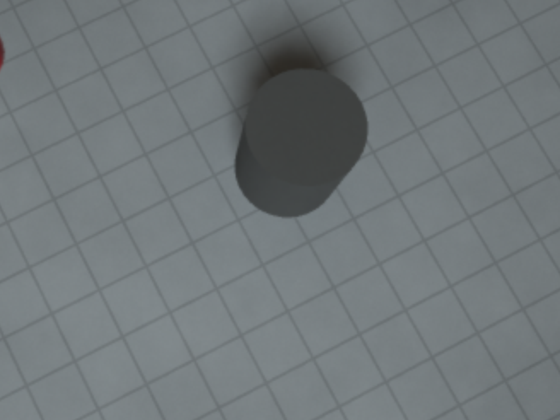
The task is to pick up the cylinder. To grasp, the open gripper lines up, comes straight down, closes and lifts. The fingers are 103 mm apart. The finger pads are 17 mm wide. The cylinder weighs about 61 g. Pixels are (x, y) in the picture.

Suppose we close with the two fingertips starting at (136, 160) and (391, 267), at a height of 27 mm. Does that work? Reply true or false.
false
